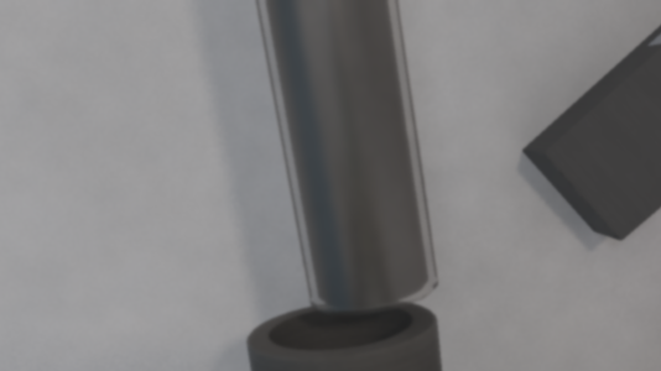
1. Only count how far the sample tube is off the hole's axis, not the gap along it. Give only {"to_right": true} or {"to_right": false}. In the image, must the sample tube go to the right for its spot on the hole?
{"to_right": false}
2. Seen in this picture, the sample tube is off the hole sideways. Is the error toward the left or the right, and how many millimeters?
Toward the right, 6 mm
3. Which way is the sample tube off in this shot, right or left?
It's off to the right.
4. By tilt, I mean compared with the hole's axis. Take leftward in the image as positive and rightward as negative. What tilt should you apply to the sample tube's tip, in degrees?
2.6°
